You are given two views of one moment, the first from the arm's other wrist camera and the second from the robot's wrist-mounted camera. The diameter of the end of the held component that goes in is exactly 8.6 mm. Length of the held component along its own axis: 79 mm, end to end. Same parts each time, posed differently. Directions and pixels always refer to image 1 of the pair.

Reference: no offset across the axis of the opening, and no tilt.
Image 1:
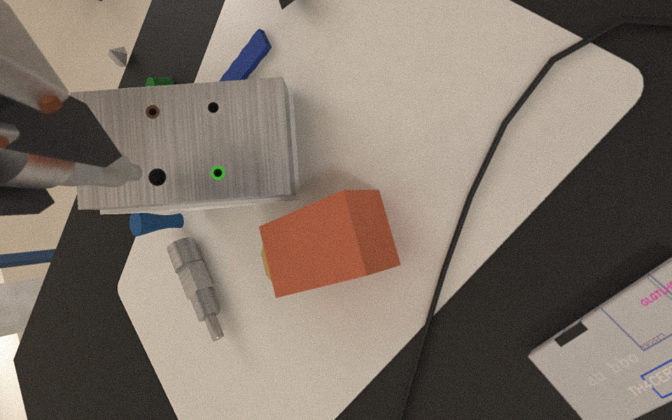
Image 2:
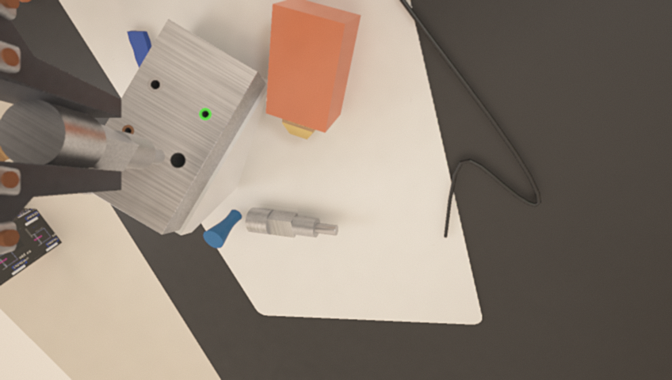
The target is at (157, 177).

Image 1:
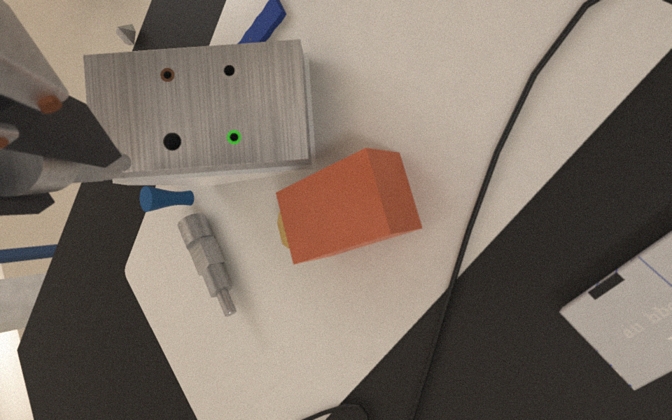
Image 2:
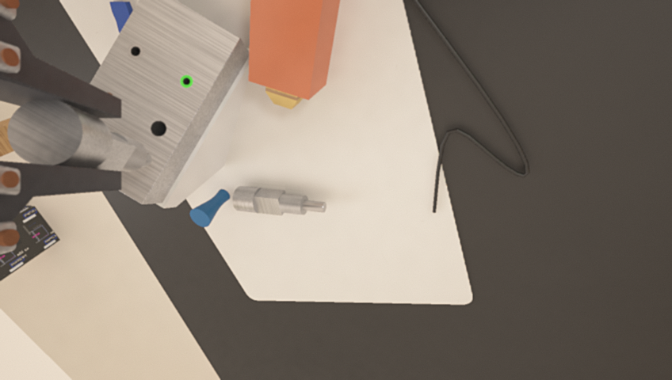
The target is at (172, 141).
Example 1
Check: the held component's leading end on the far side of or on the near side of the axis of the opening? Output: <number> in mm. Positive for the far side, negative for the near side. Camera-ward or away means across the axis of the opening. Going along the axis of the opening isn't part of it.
+10.7
